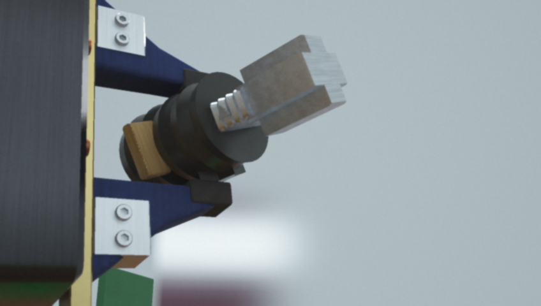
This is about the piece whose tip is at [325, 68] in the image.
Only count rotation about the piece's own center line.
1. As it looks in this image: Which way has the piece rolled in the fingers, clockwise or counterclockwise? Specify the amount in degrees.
24° counterclockwise

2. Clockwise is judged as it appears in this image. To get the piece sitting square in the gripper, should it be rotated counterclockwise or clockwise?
Clockwise

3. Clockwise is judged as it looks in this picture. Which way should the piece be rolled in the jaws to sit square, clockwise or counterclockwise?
Clockwise
